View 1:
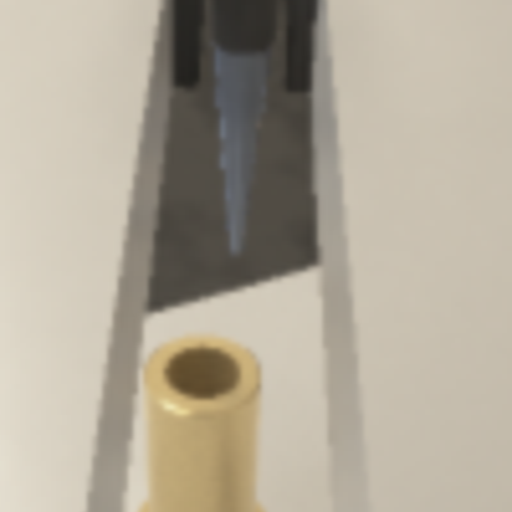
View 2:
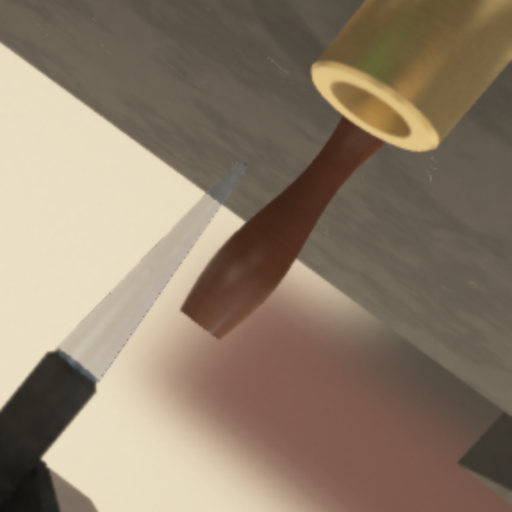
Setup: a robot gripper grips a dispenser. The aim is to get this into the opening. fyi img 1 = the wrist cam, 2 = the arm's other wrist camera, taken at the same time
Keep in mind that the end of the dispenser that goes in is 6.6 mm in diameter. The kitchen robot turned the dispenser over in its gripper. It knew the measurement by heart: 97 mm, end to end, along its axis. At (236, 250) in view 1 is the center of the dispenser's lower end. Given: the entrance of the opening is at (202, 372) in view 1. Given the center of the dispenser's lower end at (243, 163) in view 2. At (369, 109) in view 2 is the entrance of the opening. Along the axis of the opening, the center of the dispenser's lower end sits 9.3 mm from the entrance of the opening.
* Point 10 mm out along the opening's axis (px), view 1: (203, 313)
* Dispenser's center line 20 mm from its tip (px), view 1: (240, 118)
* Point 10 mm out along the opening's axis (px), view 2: (302, 189)
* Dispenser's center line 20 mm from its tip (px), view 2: (132, 298)
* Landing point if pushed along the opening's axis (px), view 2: (297, 97)
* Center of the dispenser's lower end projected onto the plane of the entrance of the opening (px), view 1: (234, 305)
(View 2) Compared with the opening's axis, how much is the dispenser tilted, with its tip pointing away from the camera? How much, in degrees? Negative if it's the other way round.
-1
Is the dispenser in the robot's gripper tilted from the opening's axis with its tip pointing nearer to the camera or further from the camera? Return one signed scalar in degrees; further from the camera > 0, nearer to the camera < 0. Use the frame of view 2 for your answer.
-1
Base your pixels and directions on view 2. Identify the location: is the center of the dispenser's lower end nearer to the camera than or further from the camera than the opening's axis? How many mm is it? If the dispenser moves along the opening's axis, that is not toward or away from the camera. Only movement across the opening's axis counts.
11.3 mm further
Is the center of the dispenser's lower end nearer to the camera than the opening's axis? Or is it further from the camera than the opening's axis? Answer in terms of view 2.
Further
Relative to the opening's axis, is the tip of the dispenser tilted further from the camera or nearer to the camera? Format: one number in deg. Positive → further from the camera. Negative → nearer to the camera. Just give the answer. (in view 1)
-1
